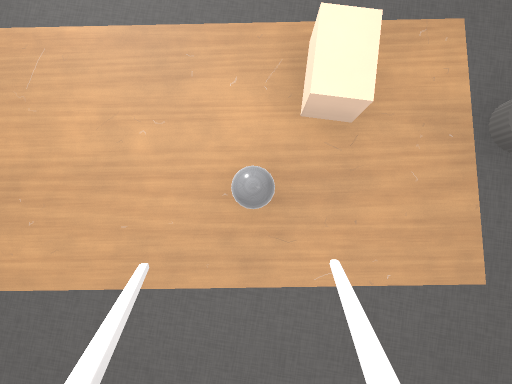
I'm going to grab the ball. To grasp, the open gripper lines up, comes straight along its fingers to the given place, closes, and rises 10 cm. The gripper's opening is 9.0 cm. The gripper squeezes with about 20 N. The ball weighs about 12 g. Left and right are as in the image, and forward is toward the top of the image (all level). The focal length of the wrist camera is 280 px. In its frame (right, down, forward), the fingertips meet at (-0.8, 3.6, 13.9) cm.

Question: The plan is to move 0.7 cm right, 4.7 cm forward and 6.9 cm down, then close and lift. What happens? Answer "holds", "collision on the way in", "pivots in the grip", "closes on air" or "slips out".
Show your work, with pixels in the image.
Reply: Open fingertips: (195, 185) and (314, 183)
Their height above the table: 2.2 cm
Way in: clear.
The fingers overlap it by 1.3 cm from their tips.
Width at the pads: 3.1 cm
Once gripped, the pads press on it about 15° from head-on.
Weight: about 12 g
Center of mass: (253, 187)
The pads can hold that.
Answer: holds

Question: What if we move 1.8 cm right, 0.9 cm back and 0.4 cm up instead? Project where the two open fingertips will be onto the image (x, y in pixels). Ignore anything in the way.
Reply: (181, 287) and (369, 284)

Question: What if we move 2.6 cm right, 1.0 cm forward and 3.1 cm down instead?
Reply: (212, 239) and (359, 236)
